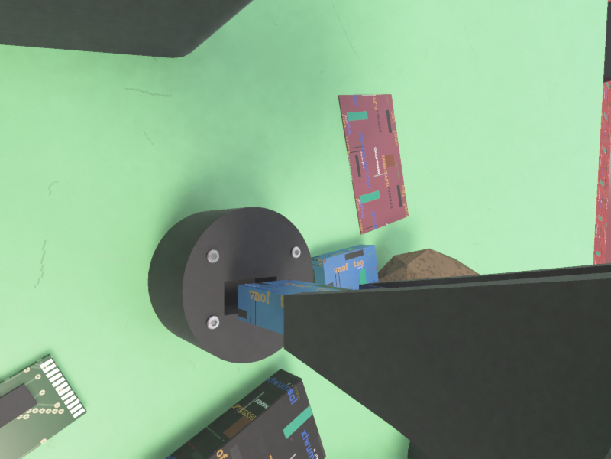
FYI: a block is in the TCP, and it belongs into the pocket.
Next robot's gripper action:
It's lined up and straight, so slide it straight in.
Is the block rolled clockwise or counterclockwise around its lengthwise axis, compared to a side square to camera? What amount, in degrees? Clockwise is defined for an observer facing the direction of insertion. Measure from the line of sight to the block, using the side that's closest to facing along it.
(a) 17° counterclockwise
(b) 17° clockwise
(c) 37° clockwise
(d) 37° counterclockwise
a
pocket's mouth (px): (251, 294)
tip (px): (265, 298)
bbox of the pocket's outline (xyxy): [224, 276, 277, 315]
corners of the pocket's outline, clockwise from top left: (224, 281), (277, 276), (277, 307), (224, 315)
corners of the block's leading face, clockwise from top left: (237, 285), (290, 279), (290, 309), (237, 319)
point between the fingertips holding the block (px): (332, 311)
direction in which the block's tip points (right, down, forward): [-0.66, 0.00, 0.75]
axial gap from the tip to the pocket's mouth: 0.9 cm
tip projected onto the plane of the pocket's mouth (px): (251, 294)
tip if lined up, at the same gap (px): (265, 298)
